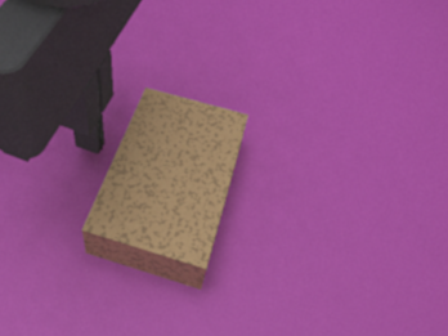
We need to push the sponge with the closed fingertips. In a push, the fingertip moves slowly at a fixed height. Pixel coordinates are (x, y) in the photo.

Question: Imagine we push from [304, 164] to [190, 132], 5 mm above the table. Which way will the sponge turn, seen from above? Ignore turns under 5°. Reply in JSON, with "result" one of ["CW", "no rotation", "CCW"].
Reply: {"result": "CCW"}
